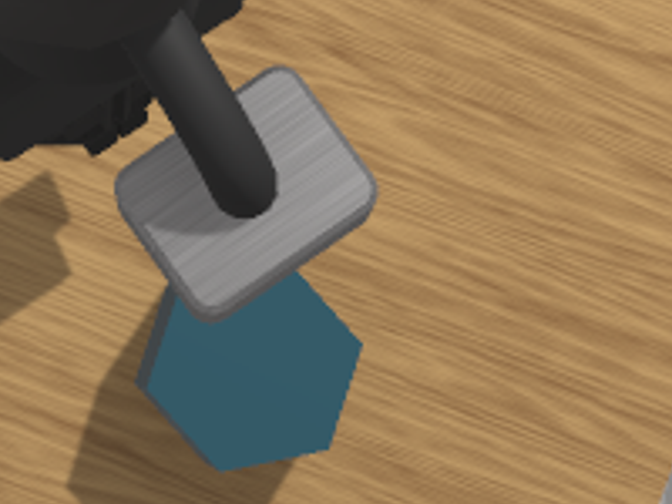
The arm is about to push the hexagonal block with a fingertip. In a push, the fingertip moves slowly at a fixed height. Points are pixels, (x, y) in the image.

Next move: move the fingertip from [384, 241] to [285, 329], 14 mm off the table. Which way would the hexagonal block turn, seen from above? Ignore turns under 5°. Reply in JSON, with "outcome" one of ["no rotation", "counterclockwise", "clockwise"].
{"outcome": "no rotation"}
